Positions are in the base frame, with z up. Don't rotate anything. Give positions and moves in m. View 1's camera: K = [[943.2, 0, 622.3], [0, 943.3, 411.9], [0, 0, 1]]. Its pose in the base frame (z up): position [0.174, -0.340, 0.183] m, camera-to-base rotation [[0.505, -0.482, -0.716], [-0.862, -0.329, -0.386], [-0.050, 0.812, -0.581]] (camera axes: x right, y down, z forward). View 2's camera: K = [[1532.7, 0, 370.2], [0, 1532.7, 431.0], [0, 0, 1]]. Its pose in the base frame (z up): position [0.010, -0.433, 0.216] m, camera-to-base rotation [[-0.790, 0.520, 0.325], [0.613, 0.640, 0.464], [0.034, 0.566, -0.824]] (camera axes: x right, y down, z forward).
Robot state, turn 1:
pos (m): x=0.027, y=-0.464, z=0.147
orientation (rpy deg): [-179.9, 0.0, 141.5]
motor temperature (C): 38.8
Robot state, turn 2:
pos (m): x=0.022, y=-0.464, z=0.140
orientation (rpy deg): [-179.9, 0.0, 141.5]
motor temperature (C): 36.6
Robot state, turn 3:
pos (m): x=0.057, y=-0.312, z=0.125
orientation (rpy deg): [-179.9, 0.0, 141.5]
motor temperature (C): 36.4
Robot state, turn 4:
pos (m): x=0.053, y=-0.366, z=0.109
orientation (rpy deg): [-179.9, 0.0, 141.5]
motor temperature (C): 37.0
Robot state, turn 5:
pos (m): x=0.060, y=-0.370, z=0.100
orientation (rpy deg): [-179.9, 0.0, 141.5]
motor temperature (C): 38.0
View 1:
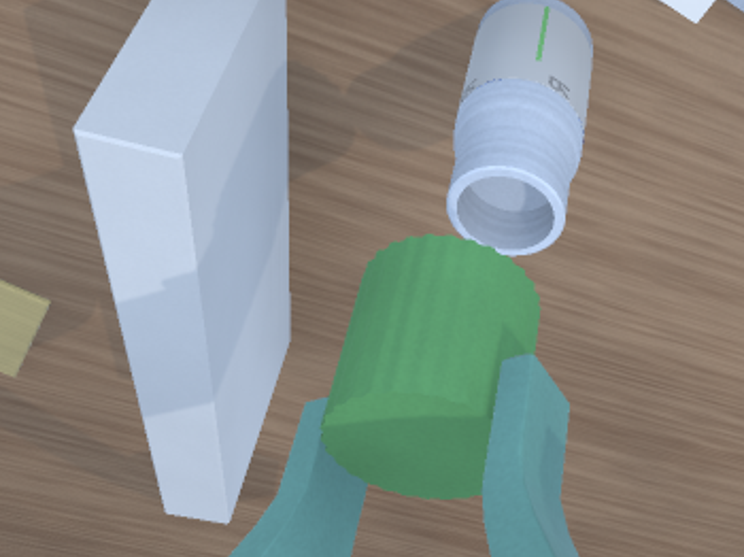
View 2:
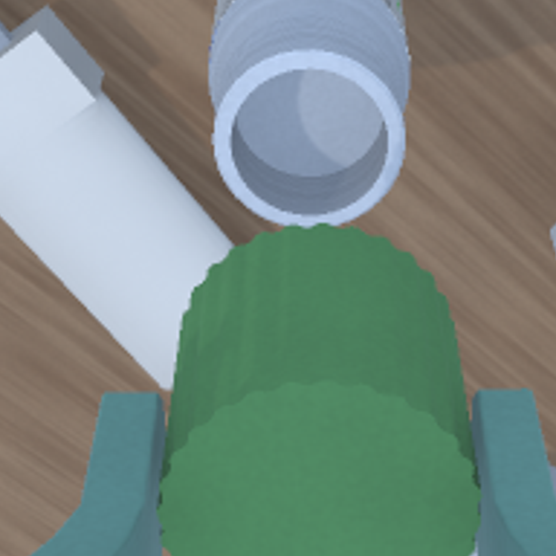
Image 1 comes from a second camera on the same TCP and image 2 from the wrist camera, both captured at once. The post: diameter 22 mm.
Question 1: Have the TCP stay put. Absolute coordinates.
x=0.060, y=-0.370, z=0.100

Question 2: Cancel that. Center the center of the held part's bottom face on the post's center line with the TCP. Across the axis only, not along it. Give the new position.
x=0.055, y=-0.378, z=0.100
